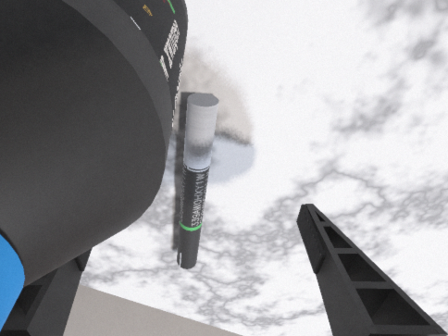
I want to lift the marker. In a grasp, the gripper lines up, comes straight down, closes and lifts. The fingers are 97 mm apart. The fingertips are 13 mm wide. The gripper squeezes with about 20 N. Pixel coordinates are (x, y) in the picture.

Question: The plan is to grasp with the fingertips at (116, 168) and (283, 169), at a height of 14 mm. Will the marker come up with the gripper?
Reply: No.
